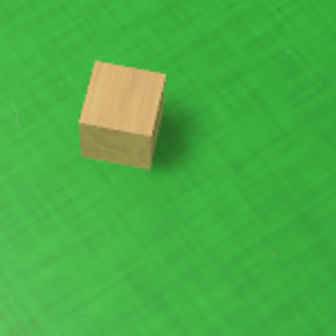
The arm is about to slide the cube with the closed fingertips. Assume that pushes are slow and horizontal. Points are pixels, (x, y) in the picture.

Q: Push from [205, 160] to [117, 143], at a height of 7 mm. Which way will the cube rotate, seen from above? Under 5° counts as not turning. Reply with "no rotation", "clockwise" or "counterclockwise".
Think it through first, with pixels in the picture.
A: In the picture, it goes mostly left.
The center of mass is at [122, 116]. Projected to the push's height, it's at [122, 123].
The push's line passes below the center of mass.
Pushing left, below the center of mass, turns it clockwise.
Answer: clockwise
